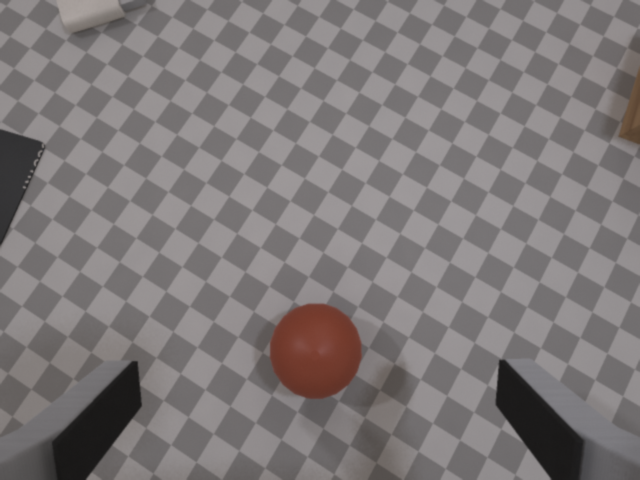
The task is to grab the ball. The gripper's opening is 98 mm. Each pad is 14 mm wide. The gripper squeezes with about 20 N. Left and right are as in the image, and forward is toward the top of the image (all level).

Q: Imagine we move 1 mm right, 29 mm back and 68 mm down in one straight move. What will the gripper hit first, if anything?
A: The table

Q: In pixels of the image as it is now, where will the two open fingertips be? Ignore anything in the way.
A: (210, 421) and (434, 420)

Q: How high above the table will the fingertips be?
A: -7 mm

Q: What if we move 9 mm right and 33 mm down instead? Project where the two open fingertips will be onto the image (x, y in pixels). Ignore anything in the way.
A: (207, 365) and (479, 363)

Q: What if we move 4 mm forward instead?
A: (141, 368) and (495, 367)

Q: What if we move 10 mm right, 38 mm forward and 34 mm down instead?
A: (216, 260) and (473, 258)

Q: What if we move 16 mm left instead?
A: (83, 383) and (439, 381)

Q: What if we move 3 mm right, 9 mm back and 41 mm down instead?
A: (197, 386) and (456, 385)
